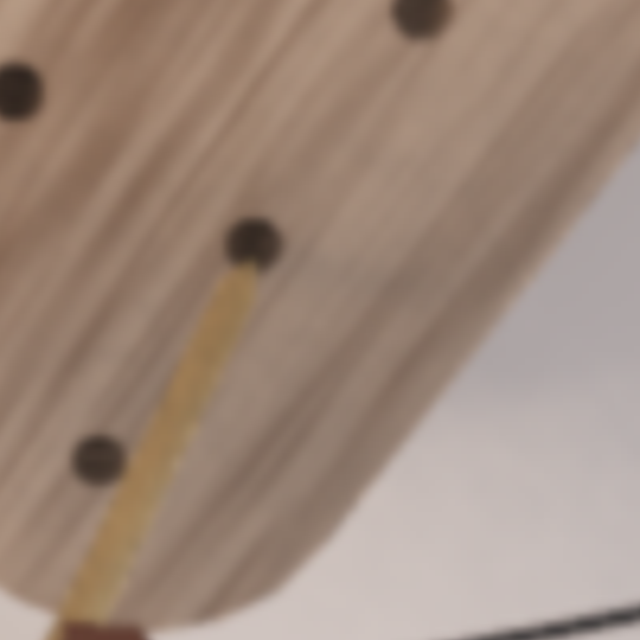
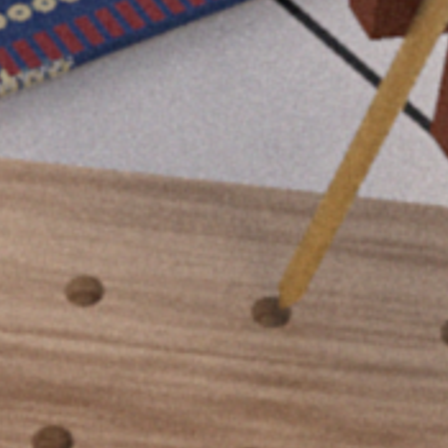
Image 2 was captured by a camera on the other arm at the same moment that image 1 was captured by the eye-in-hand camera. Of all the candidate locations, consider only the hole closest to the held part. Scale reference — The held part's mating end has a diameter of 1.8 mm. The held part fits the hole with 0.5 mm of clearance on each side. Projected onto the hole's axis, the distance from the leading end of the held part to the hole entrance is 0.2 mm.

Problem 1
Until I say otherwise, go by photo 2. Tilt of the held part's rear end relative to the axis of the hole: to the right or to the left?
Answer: right
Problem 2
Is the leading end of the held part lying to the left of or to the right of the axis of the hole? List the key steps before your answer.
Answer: Tip at (281, 307), hole at (271, 312)
Gap along the axis ≈ 0.2 mm
Pushed straight in, it lands at (281, 309)
Its miss has a component of 10.3 px to the right
Scale that way ≈ 14.97 px/mm
Offset = 10.3 / 14.97 = 0.7 mm
=> right
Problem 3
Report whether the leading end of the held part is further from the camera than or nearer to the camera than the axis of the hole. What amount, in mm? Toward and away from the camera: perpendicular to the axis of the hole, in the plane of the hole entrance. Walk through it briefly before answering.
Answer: Photo 2: tip at (281, 307), hole at (271, 312)
Photo 1: tip at (251, 262), hole at (253, 245)
Let g be the gap along the axis, d the offset away from photo 2's camera, and s the offset to the right in photo 2
s ≈ 0.7 mm
In photo 2 it looks 0.3 mm out along the axis: 0.64 g + 0.77 d = 0.3
In photo 1 it looks -0.2 mm across the axis (right is positive): 0.77 d - 0.63 s = -0.2
Solving: g = 0.1 mm, d = 0.3 mm
=> 0.3 mm further
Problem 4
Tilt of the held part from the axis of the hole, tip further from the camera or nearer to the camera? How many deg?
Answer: 12 deg further
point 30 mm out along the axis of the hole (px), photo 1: (301, 569)
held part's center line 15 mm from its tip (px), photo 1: (170, 431)
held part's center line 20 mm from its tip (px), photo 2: (359, 158)
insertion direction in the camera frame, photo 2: [-0.01, 0.76, 0.65]
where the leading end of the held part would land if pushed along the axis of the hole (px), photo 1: (250, 260)
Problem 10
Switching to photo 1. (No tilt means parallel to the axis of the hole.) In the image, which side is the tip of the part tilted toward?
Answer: Right
